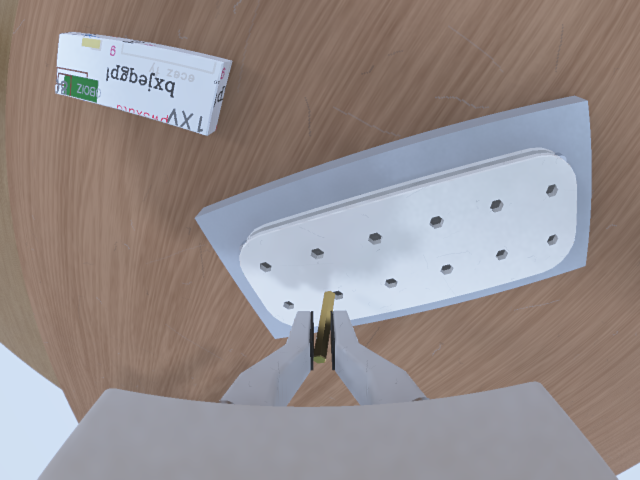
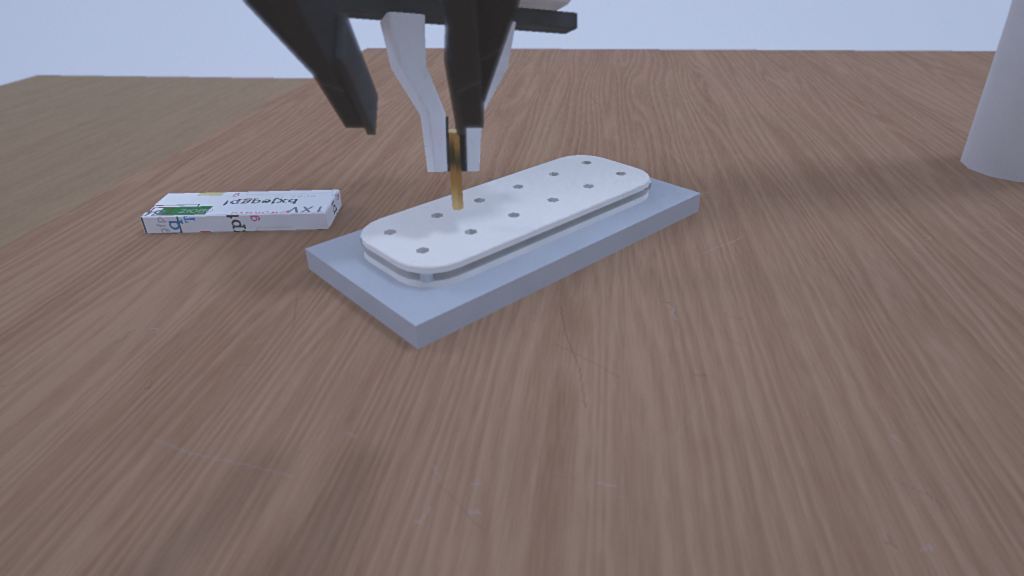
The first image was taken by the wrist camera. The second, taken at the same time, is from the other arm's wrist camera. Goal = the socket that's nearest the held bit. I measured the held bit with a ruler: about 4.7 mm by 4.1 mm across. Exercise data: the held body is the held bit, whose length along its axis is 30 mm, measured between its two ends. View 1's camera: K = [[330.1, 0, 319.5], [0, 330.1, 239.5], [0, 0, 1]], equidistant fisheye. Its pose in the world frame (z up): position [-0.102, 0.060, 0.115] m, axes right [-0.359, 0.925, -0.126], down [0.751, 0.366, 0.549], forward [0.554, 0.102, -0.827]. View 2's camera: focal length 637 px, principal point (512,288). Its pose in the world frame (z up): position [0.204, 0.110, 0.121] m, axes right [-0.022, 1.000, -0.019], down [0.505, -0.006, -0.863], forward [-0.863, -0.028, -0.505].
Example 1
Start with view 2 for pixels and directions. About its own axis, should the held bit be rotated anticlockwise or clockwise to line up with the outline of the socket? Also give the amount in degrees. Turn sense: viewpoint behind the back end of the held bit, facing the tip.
0°
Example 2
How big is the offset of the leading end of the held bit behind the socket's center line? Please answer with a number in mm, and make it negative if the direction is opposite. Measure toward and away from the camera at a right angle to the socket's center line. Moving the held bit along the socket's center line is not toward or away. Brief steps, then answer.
View 2: tip at (457,208), socket at (470,231)
View 1: tip at (329,294), socket at (337,295)
Let g be the gap along the axis, d the offset away from view 2's camera, and s the offset to the right in view 2
s ≈ -4.3 mm
In view 2 it looks 9.2 mm out along the axis: 0.91 g + 0.43 d = 9.2
In view 1 it looks 0.1 mm out along the axis: 0.68 g - 0.71 d + 0.15 s = 0.1
Solving: g = 7.3 mm, d = 5.9 mm
Answer: 5.9
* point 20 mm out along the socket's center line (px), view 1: (332,332)
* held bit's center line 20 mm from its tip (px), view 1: (323,335)
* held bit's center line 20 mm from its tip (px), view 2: (454,157)
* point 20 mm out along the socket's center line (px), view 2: (467,181)
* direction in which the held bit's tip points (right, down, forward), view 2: [0.02, 0.86, 0.51]
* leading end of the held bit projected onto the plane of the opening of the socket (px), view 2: (459,225)
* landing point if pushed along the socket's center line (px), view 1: (331,281)
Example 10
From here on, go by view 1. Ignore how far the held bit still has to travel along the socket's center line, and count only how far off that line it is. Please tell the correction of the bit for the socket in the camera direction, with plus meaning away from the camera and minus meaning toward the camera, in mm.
+6.7 mm
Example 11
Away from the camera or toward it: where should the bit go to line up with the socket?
Away from it
